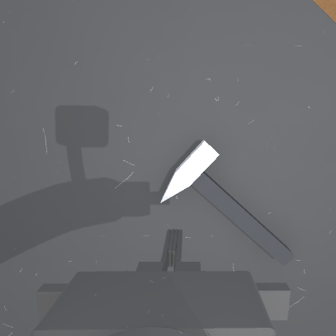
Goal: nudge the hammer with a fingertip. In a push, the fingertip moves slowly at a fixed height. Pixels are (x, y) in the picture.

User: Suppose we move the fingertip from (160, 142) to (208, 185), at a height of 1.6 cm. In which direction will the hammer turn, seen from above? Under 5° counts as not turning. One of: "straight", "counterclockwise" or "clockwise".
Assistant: straight
